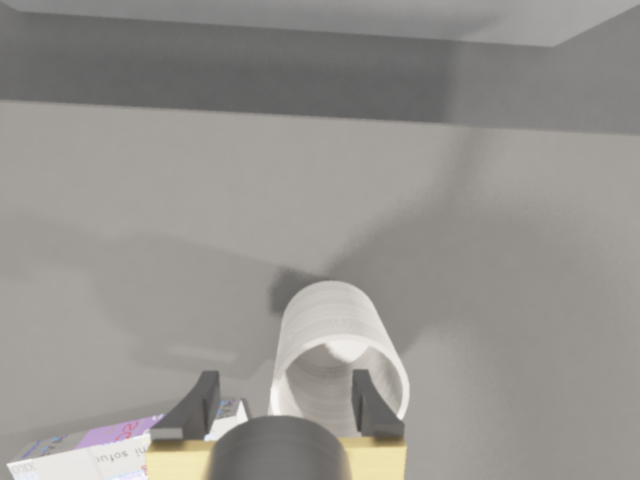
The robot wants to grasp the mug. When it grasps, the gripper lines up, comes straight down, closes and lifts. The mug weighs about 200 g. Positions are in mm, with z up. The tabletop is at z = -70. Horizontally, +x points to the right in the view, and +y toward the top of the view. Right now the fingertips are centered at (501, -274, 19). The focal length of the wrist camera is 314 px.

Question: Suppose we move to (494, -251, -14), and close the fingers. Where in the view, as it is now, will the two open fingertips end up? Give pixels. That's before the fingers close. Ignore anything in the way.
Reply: (219, 318) and (333, 317)

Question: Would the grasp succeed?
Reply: No.
